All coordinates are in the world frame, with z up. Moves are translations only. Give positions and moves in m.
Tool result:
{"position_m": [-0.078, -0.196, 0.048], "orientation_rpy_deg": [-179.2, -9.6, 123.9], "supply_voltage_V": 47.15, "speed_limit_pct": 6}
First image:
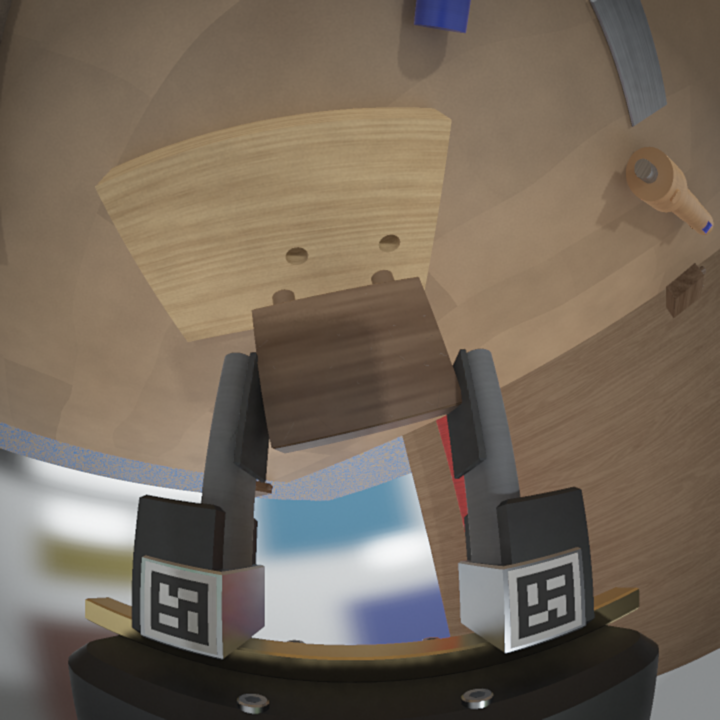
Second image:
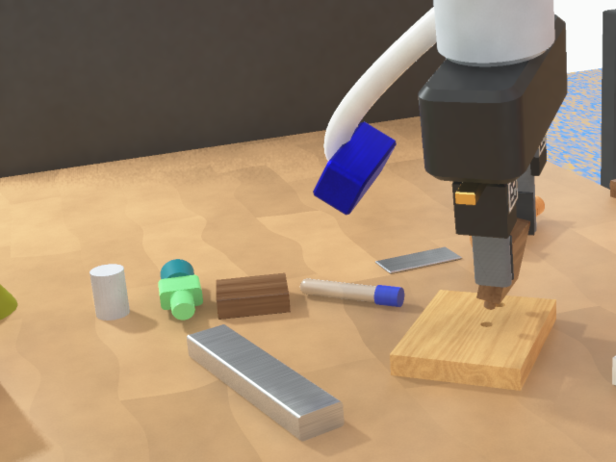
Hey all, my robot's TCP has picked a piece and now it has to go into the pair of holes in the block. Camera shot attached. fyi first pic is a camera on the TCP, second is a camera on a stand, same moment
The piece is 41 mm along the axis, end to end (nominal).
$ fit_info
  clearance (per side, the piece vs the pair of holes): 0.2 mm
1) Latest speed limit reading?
6%

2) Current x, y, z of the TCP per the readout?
[-0.078, -0.196, 0.048]

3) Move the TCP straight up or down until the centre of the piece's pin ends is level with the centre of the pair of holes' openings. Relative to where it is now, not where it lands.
[0.000, 0.000, -0.011]
